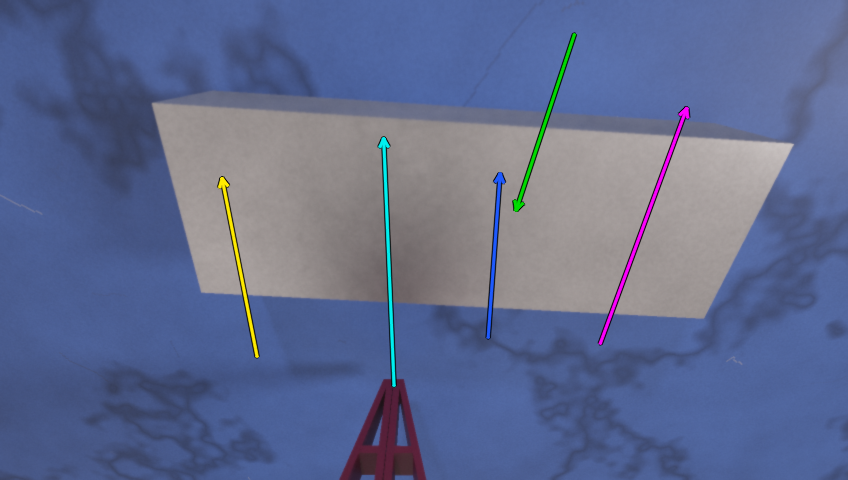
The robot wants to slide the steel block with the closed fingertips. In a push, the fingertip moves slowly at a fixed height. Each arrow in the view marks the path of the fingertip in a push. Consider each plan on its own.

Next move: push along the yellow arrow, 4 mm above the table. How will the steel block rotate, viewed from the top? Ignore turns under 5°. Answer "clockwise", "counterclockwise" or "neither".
clockwise

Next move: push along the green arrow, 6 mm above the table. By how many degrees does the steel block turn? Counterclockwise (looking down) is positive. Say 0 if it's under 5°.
-19

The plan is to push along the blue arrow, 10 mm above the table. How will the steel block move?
It slides, and turns counterclockwise by about 20° (seen from above).

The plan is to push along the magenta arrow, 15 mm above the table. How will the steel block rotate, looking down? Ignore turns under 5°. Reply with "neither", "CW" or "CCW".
CCW
